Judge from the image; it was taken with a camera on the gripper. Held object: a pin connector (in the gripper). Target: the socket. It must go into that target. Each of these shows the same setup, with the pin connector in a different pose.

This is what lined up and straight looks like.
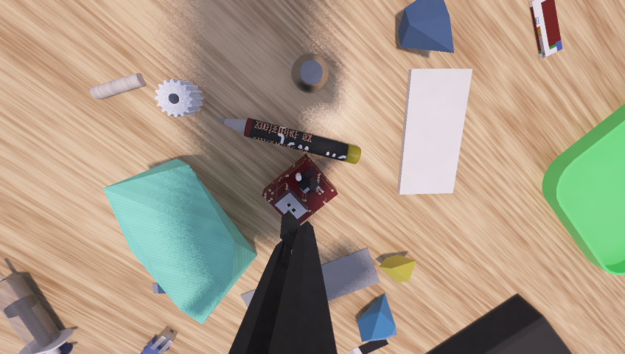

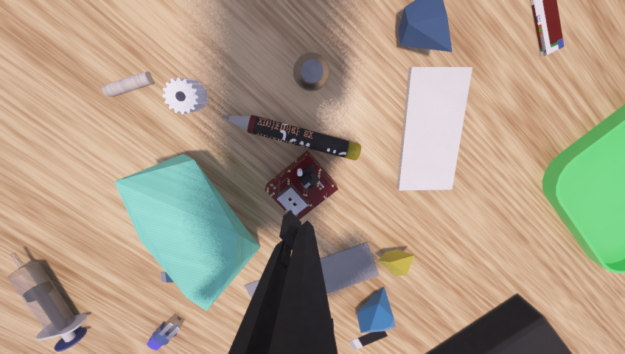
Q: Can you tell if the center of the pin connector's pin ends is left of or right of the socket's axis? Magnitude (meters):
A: right, 0.001 m

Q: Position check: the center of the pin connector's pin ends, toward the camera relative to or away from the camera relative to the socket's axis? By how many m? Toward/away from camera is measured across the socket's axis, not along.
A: away, 0.001 m

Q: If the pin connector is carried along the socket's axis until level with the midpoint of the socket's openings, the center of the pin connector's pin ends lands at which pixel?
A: [293, 203]

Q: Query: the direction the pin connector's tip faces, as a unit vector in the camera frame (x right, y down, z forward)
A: [-0.02, -0.28, 0.96]

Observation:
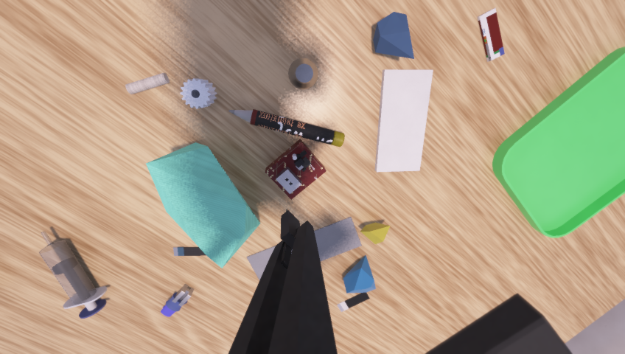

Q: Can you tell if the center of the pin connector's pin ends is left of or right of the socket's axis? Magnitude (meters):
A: 0.000 m

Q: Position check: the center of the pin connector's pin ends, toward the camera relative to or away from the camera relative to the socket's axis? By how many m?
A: 0.000 m

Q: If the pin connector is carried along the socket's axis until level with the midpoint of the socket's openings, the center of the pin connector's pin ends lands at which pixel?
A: [288, 181]

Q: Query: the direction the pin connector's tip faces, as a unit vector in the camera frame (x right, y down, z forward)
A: [-0.10, -0.32, 0.94]

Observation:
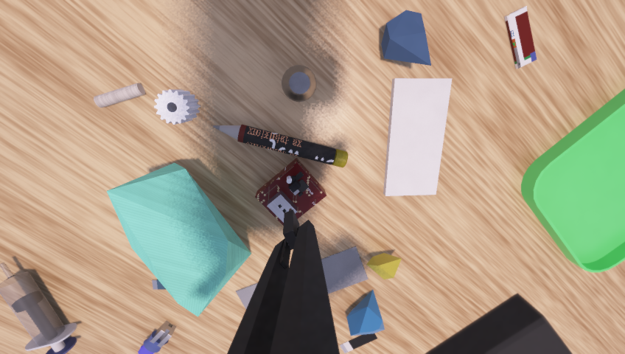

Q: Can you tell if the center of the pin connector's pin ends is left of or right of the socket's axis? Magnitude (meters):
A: right, 0.007 m

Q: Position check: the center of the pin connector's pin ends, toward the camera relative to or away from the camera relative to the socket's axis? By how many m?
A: toward, 0.007 m

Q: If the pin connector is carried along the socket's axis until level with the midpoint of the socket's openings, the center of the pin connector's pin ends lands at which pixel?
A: [292, 200]

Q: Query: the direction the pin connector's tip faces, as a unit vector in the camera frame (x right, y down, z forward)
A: [-0.07, -0.29, 0.95]
